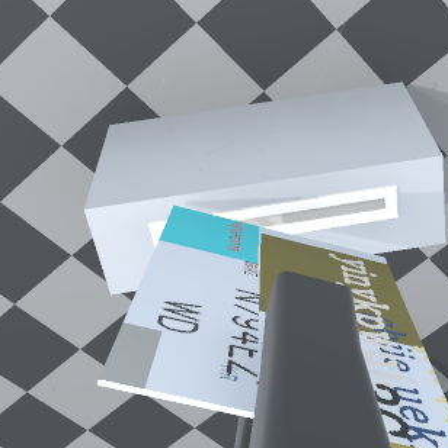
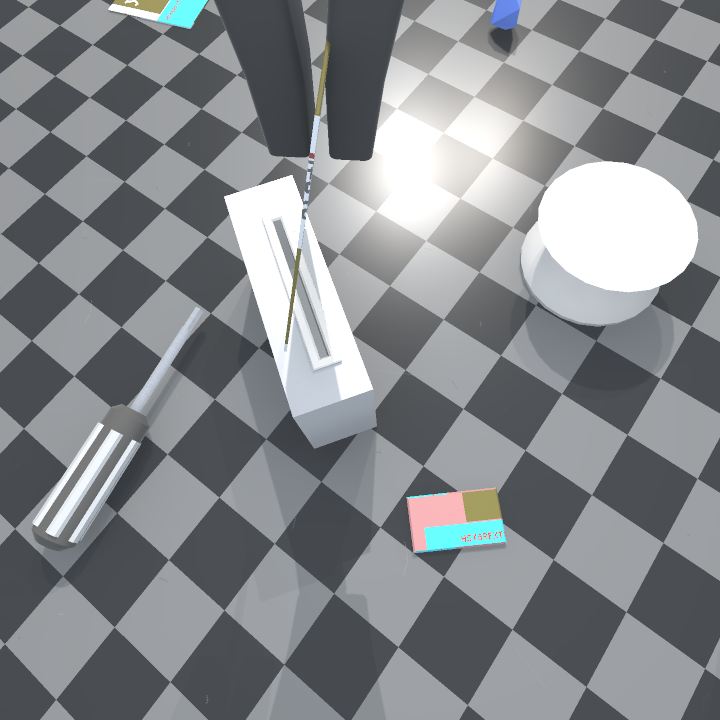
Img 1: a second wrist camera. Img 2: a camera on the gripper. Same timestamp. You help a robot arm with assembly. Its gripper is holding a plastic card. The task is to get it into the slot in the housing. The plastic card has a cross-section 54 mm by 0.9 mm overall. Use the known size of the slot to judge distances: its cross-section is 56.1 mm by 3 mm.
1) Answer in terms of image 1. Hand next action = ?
Swing the plastic card's rear end 15° further from the camera, pivoting on its leading end. Twist it 23° anticlockwise, as seen from its rear end. Shift the plastic card 0.8 mm to the left. Then guide it straight in.
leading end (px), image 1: (280, 233)
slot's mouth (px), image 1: (276, 221)
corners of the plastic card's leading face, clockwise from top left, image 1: (179, 206), (379, 255), (378, 259), (178, 209)
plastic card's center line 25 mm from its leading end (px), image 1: (282, 268)
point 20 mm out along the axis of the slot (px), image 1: (281, 267)
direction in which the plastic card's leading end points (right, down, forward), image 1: [-0.06, -0.26, 0.96]
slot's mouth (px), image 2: (299, 284)
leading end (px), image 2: (295, 279)
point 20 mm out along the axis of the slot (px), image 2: (288, 251)
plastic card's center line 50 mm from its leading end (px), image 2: (311, 164)
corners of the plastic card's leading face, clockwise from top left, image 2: (303, 219), (305, 220), (287, 348), (284, 347)
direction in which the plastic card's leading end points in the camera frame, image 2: [-0.19, 0.44, 0.88]
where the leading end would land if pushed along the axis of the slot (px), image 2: (298, 286)
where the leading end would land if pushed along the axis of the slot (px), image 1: (279, 223)
